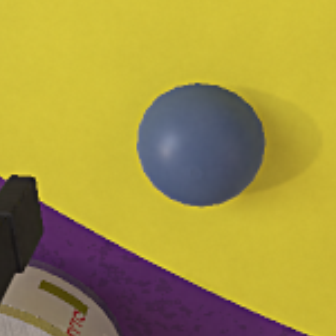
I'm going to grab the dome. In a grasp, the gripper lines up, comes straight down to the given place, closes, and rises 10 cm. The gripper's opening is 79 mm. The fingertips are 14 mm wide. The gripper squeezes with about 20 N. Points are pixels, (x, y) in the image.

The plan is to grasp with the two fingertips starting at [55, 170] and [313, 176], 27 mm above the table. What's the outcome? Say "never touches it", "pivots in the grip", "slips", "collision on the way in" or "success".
never touches it
